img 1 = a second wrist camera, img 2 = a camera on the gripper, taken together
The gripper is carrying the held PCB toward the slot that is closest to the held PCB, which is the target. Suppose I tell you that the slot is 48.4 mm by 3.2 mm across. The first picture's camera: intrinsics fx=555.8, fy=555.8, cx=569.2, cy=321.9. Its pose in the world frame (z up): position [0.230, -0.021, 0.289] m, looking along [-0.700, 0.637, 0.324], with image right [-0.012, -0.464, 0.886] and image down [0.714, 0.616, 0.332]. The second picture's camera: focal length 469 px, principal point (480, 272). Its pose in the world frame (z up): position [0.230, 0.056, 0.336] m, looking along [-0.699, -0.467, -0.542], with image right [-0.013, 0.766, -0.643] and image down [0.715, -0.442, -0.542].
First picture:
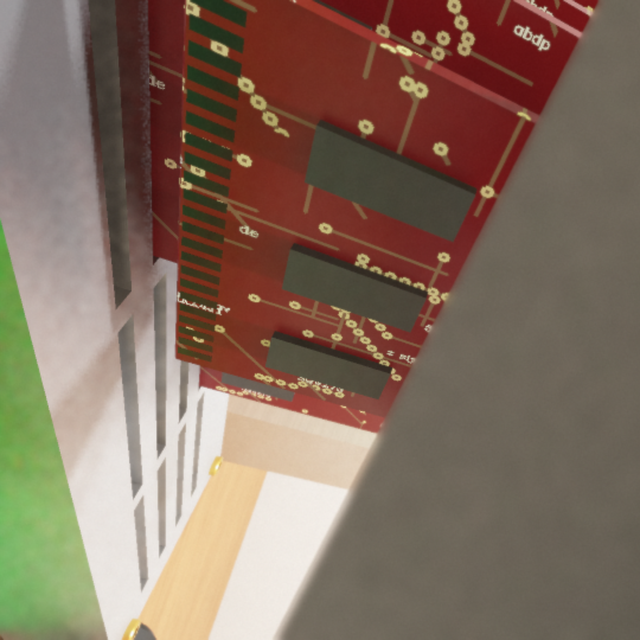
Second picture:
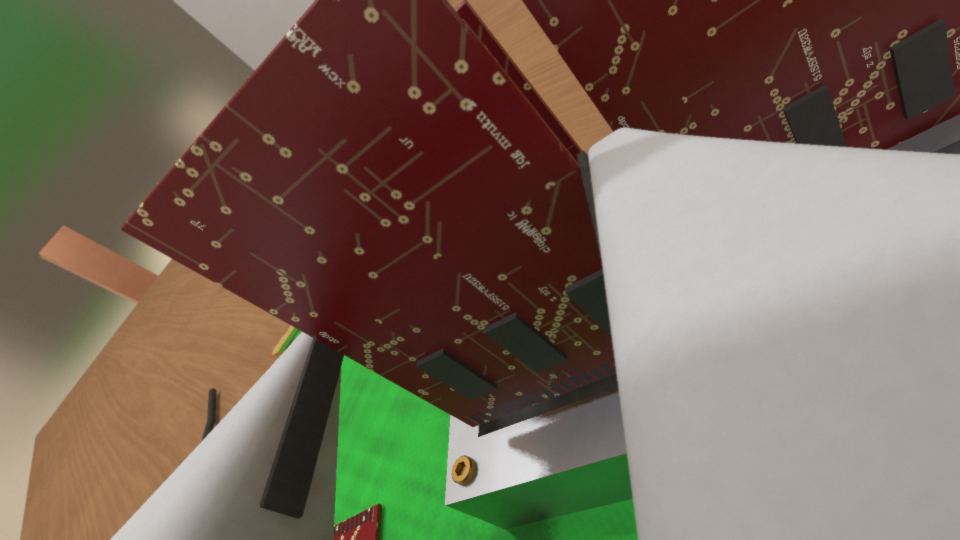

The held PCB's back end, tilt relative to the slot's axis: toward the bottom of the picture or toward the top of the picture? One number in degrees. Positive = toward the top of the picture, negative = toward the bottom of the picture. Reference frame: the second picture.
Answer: 0
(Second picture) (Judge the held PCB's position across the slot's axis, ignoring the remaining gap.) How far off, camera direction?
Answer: 5 mm too close to the camera.
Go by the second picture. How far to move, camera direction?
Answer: 5 mm away from the camera.
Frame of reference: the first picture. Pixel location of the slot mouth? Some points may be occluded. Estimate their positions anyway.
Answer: (111, 123)
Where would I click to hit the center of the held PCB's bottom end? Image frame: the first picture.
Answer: (182, 207)
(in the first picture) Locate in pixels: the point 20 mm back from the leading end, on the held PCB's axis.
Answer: (394, 284)
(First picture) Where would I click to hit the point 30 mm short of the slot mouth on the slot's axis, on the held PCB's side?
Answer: (439, 251)
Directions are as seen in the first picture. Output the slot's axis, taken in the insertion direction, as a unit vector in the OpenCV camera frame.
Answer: [-0.89, -0.33, -0.32]
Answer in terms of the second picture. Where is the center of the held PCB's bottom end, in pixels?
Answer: (575, 385)
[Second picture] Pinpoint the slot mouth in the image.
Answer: (575, 394)
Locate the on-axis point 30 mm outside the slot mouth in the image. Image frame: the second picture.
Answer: (472, 316)
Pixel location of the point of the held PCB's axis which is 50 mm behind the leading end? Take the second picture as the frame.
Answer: (348, 208)
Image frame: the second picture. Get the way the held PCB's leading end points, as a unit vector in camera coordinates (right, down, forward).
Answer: [0.64, 0.54, 0.54]
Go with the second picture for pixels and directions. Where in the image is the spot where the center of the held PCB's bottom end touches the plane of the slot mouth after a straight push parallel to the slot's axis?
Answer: (596, 400)
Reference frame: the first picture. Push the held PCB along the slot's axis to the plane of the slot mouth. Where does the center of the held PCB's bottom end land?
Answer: (95, 176)
